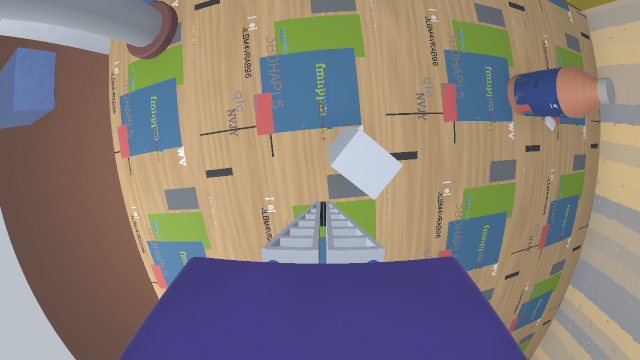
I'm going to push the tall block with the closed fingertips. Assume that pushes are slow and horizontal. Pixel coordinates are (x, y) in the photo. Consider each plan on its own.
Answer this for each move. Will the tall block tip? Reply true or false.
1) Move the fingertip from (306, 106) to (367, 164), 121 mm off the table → true
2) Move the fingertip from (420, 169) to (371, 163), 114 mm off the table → true
